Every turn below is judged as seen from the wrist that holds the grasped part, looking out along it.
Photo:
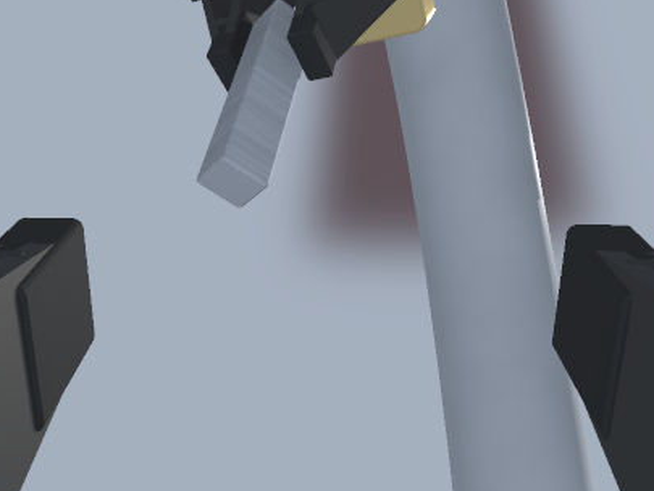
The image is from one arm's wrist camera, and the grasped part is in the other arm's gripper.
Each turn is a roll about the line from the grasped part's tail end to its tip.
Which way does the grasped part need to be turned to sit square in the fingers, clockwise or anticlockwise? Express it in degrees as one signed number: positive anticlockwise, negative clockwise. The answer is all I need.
29.5
